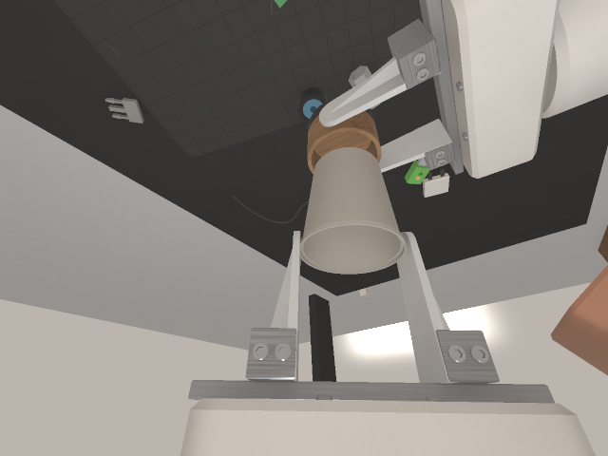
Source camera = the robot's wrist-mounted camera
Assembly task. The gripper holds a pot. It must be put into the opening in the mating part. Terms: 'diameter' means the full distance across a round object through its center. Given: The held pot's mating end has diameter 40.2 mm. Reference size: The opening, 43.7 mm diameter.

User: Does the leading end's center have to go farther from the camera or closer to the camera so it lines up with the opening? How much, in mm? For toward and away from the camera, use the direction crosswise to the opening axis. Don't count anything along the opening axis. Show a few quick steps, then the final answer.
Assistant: Leading end at x=346, y=172, opening at x=343, y=159
Gap along the axis ≈ 16.1 mm
Pushed straight in, it lands at x=344, y=155
Its miss has a component of 3.9 px closer to the camera
Scale that way ≈ 1.17 px/mm
Offset = 3.9 / 1.17 = 3.3 mm
=> Farther, 3.3 mm

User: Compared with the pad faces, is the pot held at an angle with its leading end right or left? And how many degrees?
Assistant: Right, 2°

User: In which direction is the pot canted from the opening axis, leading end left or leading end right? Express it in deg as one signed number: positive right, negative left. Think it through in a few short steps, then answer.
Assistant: Leading end at x=346, y=172
50 mm back along its center line: x=350, y=242
If it were straight, that would be at x=353, y=241
The difference has a component of 3.8 px left
At about 1.96 px/mm, that's 3.8 / 1.96 = 1.9 mm
Its tail end leans asin(1.9 / 50) = 2° that way, so its leading end points right
=> 2

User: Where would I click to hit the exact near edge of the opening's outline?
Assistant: x=340, y=131

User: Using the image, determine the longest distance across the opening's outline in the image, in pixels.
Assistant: 67 px

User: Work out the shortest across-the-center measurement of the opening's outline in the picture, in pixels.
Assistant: 50 px

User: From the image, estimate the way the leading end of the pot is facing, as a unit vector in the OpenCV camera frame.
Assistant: [0.05, -0.84, 0.54]
